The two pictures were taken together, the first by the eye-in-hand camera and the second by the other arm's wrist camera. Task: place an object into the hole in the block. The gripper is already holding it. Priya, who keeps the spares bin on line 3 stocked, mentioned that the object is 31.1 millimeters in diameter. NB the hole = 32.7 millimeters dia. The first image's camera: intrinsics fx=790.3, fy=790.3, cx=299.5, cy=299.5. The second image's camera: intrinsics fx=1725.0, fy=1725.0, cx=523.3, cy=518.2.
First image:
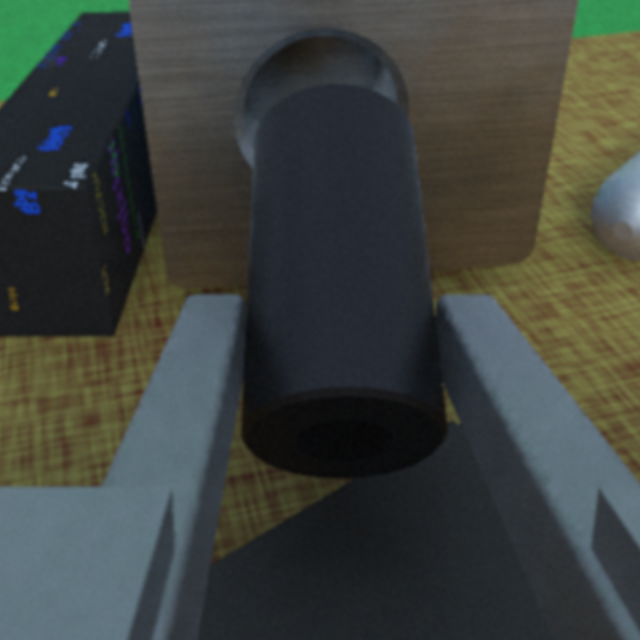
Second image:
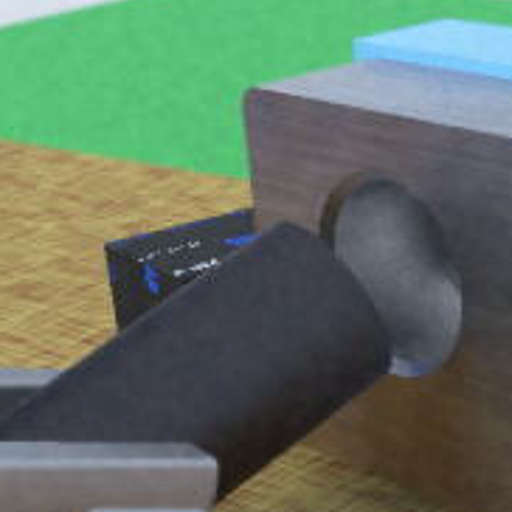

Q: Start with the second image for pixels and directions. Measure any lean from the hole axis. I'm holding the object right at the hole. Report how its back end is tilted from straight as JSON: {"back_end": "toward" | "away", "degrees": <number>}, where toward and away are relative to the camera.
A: {"back_end": "away", "degrees": 14}
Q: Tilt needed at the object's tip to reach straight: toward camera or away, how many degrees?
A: Away, 14°
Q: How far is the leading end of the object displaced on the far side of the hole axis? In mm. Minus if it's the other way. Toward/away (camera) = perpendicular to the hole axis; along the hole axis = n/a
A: -0.3
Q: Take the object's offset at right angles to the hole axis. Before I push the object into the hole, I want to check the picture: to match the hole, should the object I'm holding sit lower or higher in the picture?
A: higher
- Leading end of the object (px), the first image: [333, 147]
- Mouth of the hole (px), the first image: [322, 117]
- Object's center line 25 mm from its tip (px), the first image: [337, 248]
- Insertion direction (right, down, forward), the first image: [-0.11, -0.57, 0.81]
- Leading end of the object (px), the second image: [329, 300]
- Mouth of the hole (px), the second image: [387, 275]
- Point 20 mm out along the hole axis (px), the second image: [297, 306]
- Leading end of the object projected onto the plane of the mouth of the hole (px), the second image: [389, 279]
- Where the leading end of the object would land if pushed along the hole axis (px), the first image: [324, 120]
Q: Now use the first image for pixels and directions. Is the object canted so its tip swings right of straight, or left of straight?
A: Right
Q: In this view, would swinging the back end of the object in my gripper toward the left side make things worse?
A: Yes
